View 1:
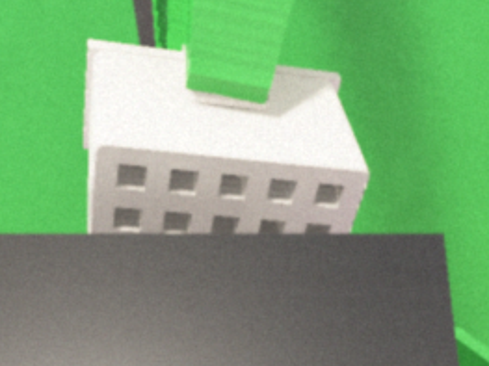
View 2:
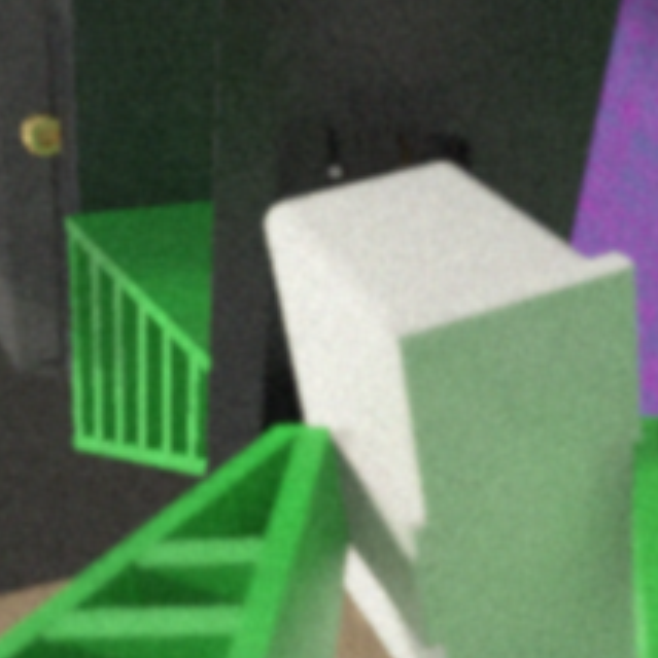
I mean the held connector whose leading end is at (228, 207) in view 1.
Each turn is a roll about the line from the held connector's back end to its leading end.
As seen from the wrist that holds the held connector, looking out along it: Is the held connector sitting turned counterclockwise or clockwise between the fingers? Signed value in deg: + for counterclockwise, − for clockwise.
2

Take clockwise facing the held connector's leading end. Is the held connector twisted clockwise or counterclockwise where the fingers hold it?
clockwise
